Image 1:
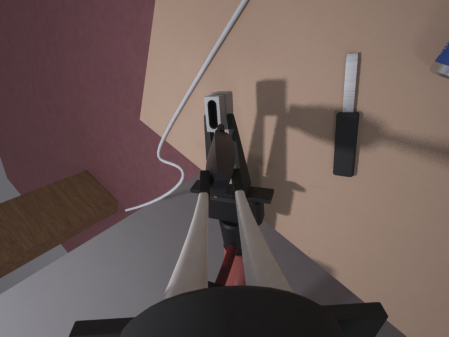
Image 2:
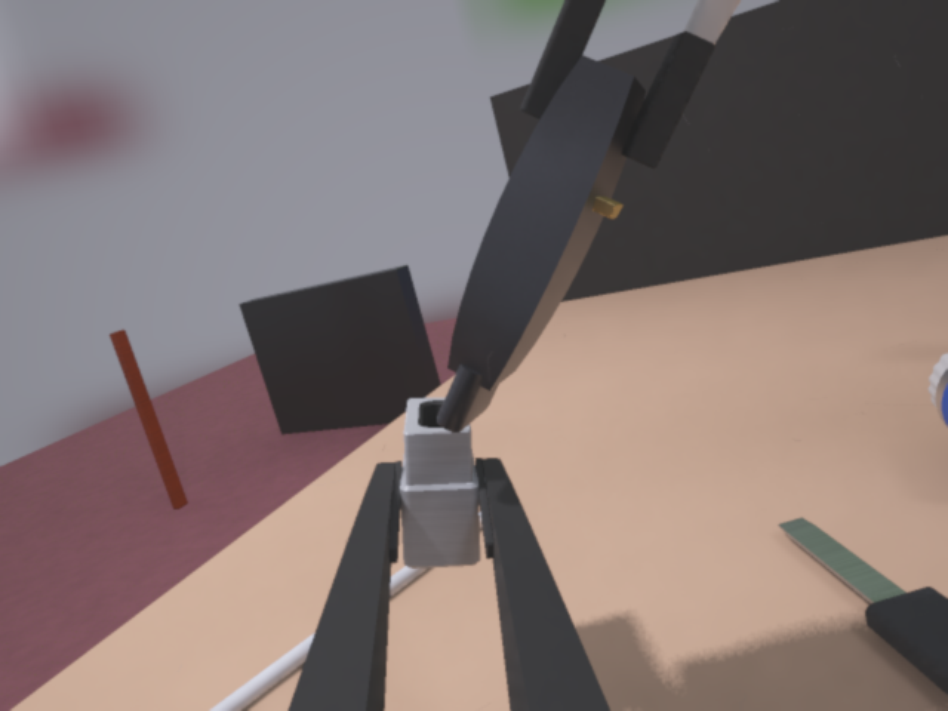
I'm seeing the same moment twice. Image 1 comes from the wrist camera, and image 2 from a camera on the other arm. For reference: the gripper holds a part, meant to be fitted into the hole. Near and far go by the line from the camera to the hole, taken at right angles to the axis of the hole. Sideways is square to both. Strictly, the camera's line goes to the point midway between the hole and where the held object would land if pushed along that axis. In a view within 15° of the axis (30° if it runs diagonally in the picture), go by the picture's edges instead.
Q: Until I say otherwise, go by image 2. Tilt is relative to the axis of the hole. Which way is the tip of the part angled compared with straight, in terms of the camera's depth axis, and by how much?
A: Away from the camera, 11°

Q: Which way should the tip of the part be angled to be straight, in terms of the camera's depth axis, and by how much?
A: Toward the camera, 11°

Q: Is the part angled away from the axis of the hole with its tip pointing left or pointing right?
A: left

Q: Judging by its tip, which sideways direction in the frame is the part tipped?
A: Left

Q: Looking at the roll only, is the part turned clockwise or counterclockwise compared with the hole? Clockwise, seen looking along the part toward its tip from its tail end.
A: clockwise

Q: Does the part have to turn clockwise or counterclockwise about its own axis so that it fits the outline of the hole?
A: counterclockwise

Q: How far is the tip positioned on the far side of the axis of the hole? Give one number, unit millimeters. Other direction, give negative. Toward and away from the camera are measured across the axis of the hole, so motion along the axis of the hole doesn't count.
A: -19.6

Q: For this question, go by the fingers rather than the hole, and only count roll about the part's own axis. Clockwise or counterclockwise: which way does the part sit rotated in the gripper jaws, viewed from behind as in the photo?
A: Clockwise

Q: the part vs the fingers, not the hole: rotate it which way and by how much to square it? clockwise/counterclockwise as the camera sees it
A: counterclockwise, 19°
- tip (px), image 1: (218, 134)
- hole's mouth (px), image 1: (212, 114)
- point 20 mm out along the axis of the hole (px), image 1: (204, 118)
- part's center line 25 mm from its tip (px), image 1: (218, 146)
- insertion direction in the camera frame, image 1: [0.38, -0.37, 0.85]
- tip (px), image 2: (463, 414)
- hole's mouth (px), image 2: (436, 413)
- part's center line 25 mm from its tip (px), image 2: (502, 325)
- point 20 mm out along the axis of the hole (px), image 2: (434, 341)
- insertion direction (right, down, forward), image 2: [0.03, 0.99, 0.17]
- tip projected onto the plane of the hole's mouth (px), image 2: (463, 432)
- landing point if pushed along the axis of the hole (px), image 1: (219, 133)

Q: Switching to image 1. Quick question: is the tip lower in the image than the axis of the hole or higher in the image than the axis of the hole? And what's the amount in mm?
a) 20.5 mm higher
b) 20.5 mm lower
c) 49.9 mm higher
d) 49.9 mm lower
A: b

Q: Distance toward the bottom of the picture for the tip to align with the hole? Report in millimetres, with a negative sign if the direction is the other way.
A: -20.5
